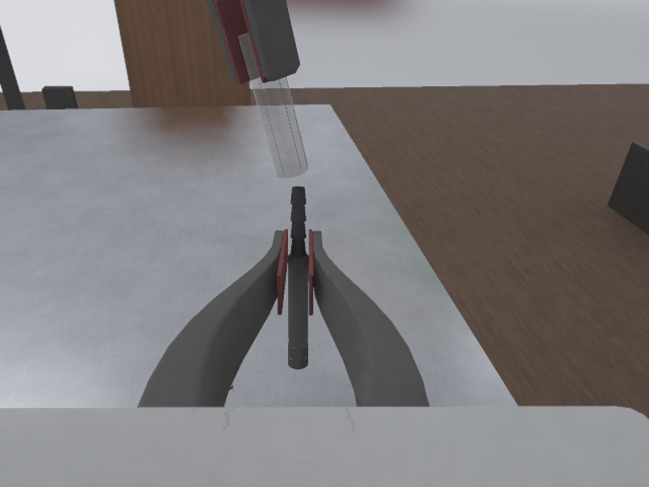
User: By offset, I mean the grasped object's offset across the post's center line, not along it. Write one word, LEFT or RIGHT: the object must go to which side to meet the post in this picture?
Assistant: RIGHT

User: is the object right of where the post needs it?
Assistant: no

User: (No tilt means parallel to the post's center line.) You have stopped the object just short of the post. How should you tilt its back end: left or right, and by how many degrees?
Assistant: Right, 14°

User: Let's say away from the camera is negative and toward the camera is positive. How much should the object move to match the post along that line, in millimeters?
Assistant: -5.7 mm

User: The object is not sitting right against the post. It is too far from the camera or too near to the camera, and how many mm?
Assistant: Too near to the camera, by 5.7 mm.

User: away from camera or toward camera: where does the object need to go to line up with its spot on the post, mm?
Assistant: away from camera, 5.7 mm

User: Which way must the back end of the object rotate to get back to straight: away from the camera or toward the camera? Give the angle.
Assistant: Away from the camera, 11°

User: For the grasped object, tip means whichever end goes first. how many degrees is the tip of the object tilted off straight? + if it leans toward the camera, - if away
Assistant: -11°
